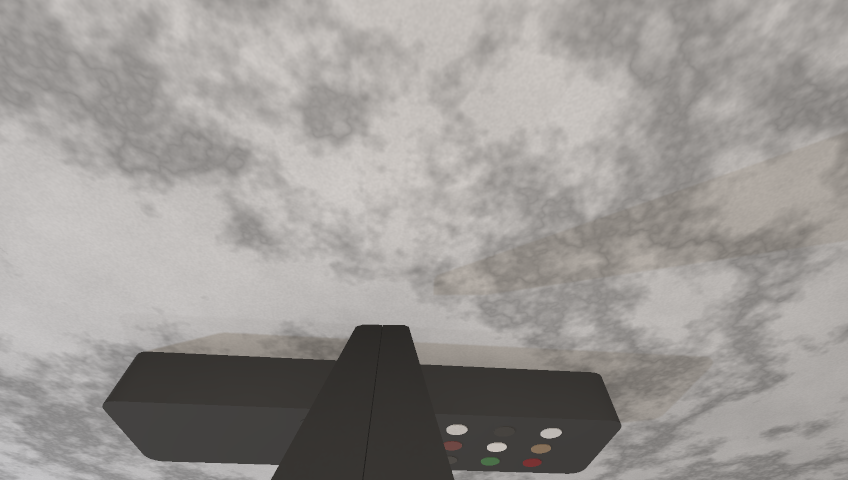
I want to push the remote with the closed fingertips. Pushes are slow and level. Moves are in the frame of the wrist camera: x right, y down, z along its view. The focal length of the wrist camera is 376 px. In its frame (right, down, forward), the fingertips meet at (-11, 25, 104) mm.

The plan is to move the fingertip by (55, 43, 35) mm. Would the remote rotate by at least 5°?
Yes.
